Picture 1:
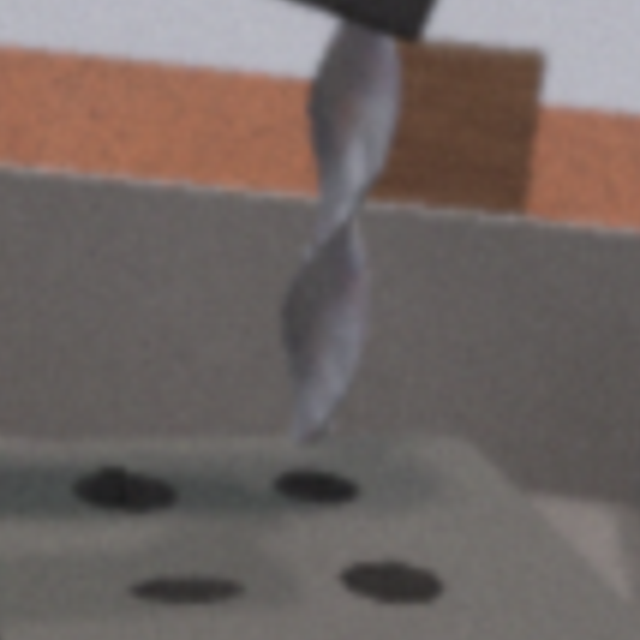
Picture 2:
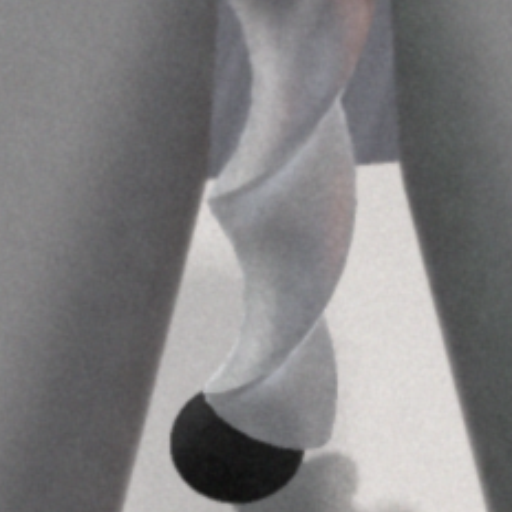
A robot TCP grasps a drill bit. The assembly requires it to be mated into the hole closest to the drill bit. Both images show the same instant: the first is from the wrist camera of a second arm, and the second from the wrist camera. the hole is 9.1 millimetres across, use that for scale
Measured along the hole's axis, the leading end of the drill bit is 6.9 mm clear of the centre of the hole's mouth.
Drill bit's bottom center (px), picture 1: (310, 431)
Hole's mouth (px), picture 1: (316, 487)
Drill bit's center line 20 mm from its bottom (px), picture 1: (334, 239)
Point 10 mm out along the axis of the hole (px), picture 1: (326, 394)
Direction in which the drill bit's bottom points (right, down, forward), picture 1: [-0.09, 0.91, 0.41]
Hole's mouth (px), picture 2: (237, 441)
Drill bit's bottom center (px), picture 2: (269, 414)
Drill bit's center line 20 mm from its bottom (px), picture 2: (279, 242)
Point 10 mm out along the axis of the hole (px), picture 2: (234, 365)
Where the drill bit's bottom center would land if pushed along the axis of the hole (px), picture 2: (270, 465)
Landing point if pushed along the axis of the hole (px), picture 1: (303, 495)
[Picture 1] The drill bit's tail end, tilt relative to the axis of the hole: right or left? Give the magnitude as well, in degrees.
1 degree right
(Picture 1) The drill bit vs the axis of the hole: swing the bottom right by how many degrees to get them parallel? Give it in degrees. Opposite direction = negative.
1
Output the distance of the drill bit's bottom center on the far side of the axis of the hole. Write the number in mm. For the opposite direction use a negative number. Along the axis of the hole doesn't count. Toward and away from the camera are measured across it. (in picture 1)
-2.6
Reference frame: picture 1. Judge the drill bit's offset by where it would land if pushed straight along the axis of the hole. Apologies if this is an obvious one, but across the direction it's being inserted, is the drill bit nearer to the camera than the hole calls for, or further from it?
nearer
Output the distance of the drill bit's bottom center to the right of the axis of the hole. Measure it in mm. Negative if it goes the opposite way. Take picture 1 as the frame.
-1.2
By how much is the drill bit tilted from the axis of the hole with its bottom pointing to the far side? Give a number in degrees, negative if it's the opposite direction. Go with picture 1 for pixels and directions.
2
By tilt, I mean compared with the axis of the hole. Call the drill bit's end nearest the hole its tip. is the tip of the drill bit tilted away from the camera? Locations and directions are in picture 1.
yes
